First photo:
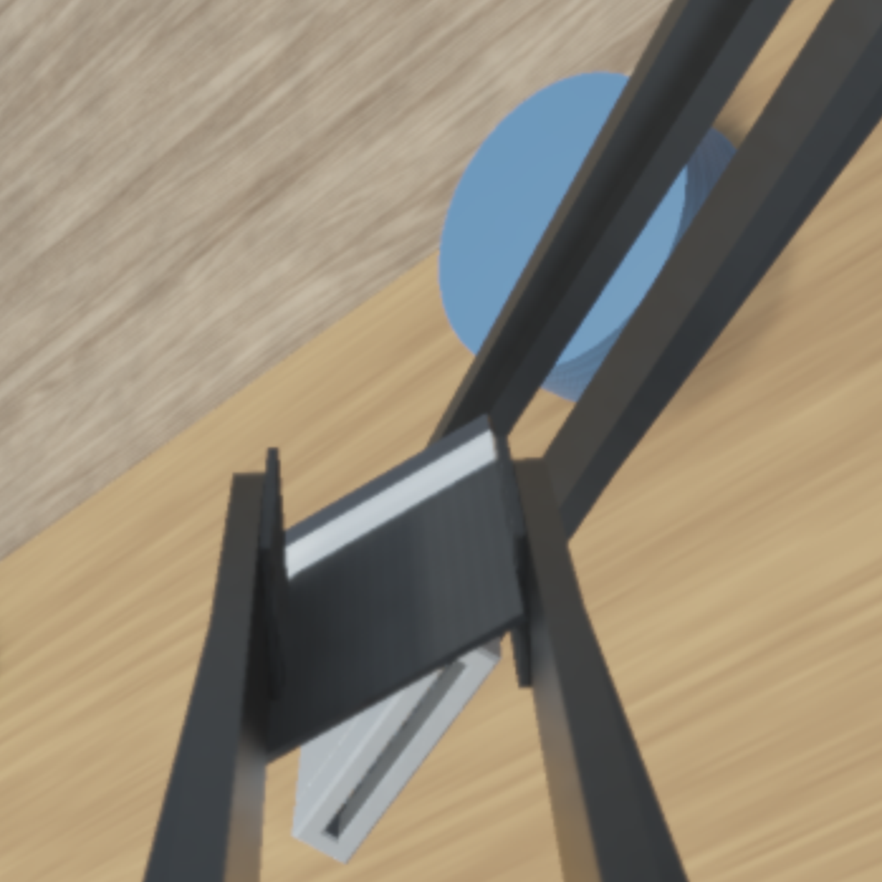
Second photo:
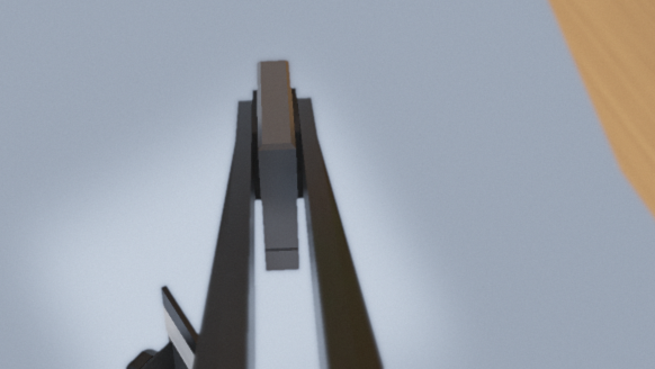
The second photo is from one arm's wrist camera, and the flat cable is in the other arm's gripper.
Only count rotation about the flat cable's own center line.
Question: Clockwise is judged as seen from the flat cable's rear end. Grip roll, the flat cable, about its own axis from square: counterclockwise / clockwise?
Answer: counterclockwise
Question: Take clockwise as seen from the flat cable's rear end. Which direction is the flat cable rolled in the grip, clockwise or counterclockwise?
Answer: counterclockwise
